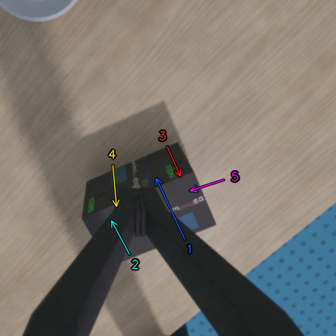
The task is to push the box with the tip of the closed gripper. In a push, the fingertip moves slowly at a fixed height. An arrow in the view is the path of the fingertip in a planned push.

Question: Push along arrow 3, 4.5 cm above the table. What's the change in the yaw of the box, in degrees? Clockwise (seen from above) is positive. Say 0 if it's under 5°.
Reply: 18
